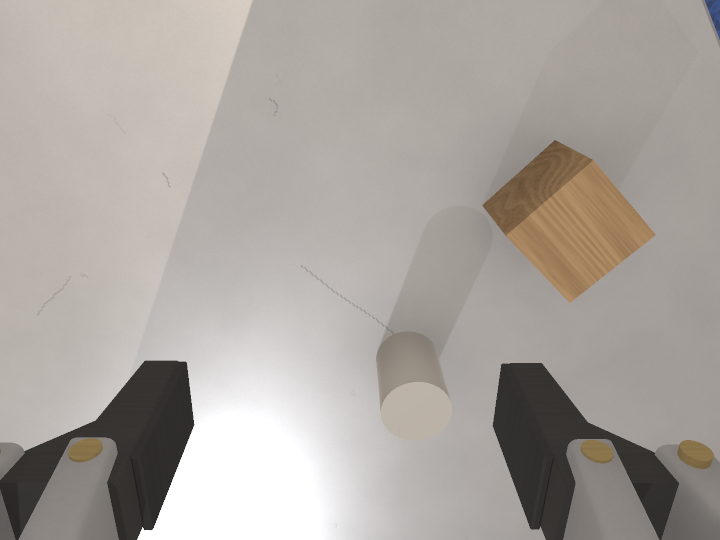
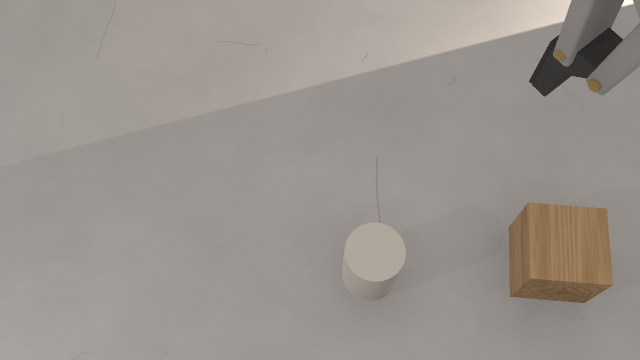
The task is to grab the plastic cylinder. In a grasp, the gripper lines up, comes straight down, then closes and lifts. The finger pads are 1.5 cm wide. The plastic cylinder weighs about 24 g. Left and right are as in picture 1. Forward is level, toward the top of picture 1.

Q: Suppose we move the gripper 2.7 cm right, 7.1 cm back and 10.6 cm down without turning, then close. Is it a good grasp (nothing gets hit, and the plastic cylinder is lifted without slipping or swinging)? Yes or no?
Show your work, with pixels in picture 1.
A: Open fingertips: (338, 382) and (482, 383)
Their height above the table: 2.4 cm
Way in: clear.
The fingers overlap it by 1.7 cm from their tips.
Width at the pads: 2.8 cm
Once gripped, the pads press on it head-on.
Weight: about 24 g
Center of mass: (411, 383), 0.3 cm horizontally from the middle of where it's gripped
The pads can hold that.
Answer: Yes

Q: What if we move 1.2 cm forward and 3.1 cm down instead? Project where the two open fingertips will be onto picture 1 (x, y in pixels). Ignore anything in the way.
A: (218, 279) and (470, 282)

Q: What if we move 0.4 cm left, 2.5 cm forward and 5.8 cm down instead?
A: (220, 195) and (441, 198)
